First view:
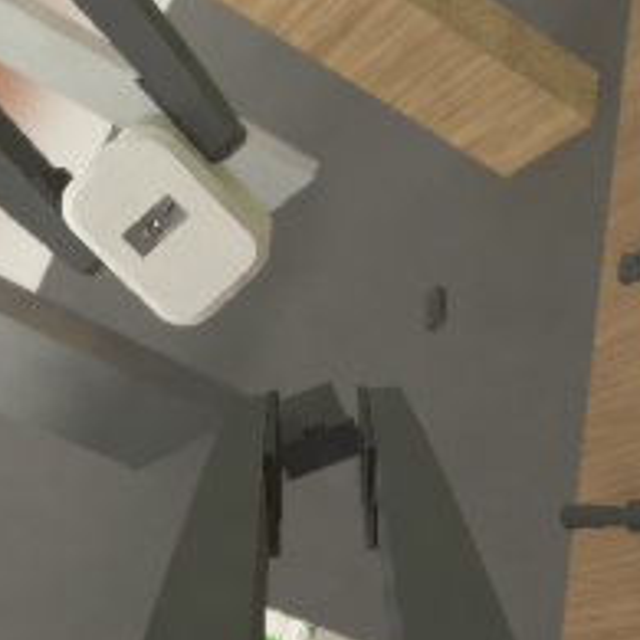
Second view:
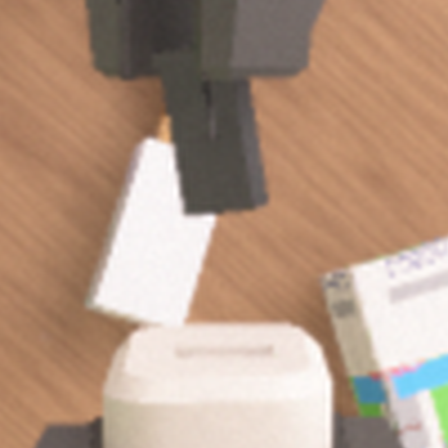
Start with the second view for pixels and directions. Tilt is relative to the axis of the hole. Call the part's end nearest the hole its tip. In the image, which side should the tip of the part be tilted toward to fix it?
Left
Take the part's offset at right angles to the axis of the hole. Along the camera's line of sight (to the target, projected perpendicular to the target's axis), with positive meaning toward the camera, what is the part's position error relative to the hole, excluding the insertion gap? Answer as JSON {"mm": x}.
{"mm": -38}
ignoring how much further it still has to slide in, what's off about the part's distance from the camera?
it's too far
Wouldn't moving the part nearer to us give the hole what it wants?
Yes
